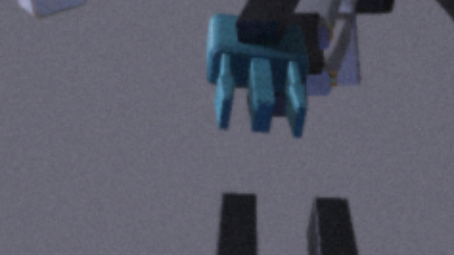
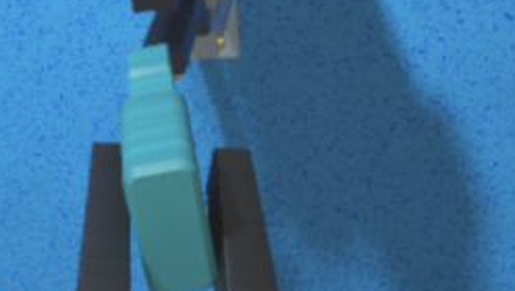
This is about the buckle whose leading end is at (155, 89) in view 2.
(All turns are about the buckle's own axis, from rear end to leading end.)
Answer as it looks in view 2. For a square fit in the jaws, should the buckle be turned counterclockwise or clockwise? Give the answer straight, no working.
Clockwise
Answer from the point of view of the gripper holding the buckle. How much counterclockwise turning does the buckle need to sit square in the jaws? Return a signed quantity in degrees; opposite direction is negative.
-15
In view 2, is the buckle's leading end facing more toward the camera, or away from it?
Away
